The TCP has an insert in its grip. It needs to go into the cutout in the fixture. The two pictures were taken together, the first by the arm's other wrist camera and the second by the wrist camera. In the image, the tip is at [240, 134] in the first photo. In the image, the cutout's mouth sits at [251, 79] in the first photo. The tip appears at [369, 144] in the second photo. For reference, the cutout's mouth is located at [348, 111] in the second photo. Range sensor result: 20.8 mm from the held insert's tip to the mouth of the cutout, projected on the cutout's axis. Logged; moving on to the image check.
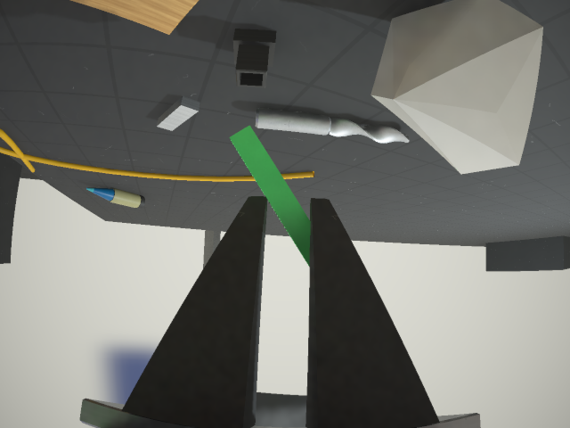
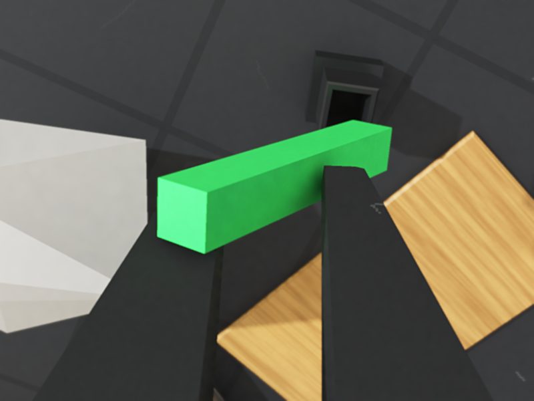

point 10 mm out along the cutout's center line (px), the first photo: [248, 104]
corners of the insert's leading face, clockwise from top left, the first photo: [229, 137], [249, 125], [251, 132], [232, 143]
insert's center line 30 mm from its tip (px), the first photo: [290, 214]
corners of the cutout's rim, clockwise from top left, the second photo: [332, 89], [371, 94], [363, 132], [325, 126]
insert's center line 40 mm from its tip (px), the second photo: [223, 199]
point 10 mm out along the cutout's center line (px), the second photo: [353, 127]
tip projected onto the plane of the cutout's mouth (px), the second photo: [357, 107]
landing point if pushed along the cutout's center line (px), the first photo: [246, 80]

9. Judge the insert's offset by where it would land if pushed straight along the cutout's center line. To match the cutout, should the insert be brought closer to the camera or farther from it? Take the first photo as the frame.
Closer

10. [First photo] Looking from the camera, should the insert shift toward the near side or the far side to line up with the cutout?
Near side

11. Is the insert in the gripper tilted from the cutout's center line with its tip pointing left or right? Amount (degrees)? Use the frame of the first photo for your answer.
left, 35 deg

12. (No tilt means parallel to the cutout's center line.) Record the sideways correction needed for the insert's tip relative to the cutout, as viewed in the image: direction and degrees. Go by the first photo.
Right, 35°

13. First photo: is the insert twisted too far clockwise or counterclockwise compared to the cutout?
counterclockwise

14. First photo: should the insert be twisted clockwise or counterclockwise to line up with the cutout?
clockwise

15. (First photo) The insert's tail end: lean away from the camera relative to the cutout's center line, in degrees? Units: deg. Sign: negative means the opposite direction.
1

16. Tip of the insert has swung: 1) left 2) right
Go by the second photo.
2
